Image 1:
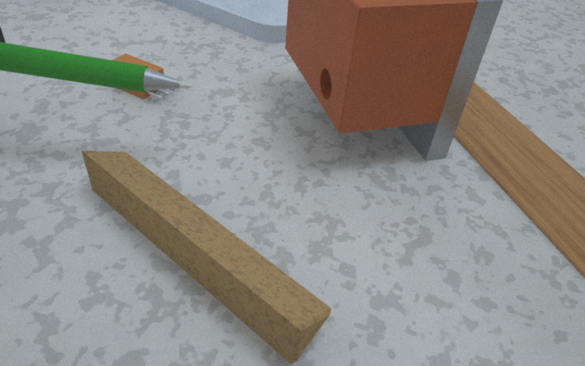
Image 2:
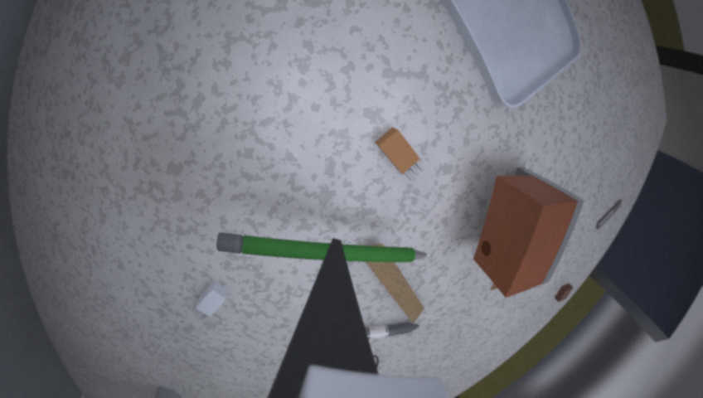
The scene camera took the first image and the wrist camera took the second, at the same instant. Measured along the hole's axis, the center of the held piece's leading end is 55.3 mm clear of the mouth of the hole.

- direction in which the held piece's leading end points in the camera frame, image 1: [0.98, 0.13, 0.16]
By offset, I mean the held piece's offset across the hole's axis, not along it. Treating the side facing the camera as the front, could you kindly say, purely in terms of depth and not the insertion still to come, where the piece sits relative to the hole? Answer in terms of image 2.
In front of it
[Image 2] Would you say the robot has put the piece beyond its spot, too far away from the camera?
No
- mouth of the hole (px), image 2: x=486, y=248
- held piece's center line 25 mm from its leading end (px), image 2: x=402, y=254
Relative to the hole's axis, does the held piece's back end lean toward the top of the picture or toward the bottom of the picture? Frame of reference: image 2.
up
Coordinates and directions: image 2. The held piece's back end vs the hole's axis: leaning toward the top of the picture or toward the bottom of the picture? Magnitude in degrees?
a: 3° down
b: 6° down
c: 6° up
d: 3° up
c
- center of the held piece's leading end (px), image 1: x=191, y=86
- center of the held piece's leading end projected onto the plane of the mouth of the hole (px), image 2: x=488, y=245
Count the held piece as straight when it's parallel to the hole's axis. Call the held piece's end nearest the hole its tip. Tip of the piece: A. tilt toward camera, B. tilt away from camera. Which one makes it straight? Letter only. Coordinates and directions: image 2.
A
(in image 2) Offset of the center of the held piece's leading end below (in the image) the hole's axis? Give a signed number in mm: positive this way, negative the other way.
-2.2
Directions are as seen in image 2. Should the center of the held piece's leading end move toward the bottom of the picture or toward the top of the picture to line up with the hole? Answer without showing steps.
down
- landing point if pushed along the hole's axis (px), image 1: x=322, y=75
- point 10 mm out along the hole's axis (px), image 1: x=303, y=86
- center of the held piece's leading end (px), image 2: x=430, y=255
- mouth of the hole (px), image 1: x=325, y=84
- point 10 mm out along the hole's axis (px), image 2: x=476, y=250
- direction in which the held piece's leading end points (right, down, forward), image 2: [0.91, 0.13, 0.39]
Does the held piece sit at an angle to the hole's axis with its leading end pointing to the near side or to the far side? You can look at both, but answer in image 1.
near side
